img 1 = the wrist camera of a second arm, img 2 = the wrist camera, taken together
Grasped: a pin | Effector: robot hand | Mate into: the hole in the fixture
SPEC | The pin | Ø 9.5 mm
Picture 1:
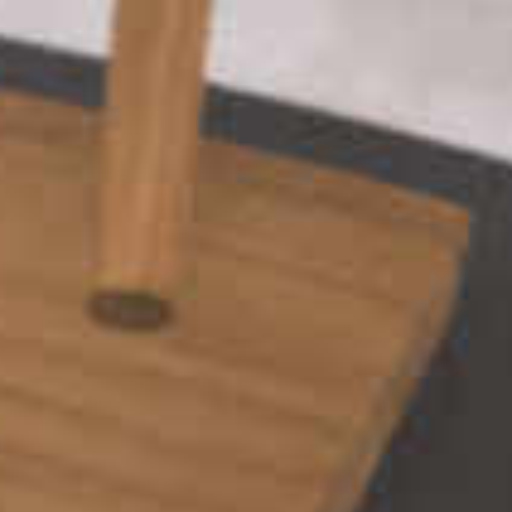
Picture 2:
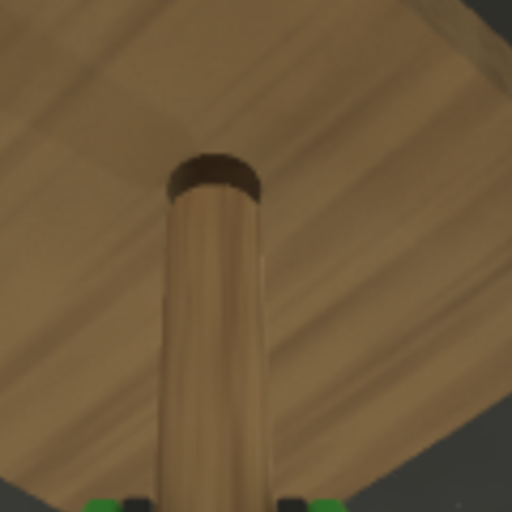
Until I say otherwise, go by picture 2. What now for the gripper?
It's lined up and straight, so slide it straight in.
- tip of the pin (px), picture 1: (134, 269)
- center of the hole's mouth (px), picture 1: (129, 310)
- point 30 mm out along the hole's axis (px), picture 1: (158, 46)
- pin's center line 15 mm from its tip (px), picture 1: (148, 139)
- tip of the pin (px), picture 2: (214, 221)
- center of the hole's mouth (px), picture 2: (214, 191)
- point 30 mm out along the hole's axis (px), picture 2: (214, 409)
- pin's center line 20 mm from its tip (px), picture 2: (214, 367)
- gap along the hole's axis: 0.005 m
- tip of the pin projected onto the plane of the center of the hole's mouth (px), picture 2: (214, 191)
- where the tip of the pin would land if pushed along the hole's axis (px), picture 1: (129, 310)
